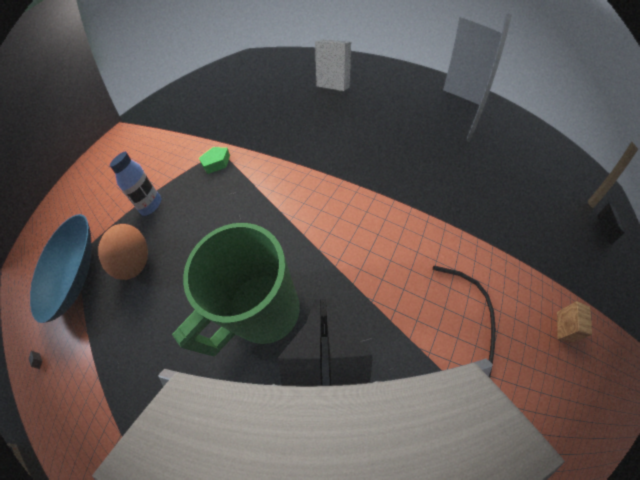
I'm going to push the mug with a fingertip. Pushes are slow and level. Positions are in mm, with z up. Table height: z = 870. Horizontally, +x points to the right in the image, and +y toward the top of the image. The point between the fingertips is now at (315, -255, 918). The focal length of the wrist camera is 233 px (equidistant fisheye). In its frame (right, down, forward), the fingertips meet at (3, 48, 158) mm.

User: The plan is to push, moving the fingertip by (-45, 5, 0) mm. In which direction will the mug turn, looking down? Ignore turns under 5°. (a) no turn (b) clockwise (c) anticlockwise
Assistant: a
